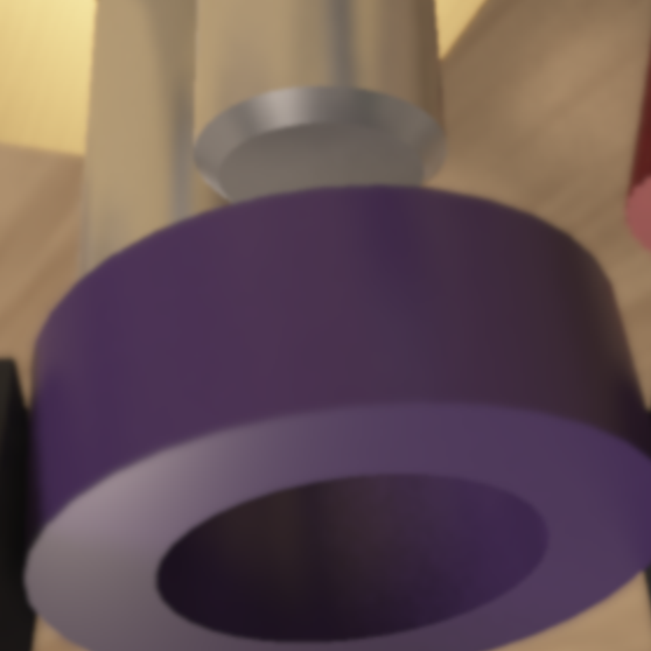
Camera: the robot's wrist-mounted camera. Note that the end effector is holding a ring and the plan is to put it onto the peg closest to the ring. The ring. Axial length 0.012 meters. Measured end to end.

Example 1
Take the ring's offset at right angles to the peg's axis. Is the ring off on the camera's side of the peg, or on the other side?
the other side
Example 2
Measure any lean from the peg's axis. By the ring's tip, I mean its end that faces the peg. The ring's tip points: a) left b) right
a
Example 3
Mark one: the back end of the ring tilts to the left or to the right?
right
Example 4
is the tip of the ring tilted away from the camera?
yes
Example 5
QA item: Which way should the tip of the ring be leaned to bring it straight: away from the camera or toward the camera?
The tip should be leaned 8° toward the camera.
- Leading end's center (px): [326, 362]
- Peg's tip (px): [321, 177]
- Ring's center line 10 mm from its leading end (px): [347, 523]
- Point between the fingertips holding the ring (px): [339, 429]
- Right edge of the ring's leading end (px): [614, 333]
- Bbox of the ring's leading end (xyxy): [30, 180, 615, 496]
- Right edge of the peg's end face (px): [424, 174]
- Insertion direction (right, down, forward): [-0.02, -0.86, 0.51]
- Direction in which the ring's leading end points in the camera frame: [-0.10, -0.77, 0.63]
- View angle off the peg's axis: 60°
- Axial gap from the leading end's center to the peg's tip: 11 mm
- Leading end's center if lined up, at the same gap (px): [326, 351]
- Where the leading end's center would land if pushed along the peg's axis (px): [321, 190]
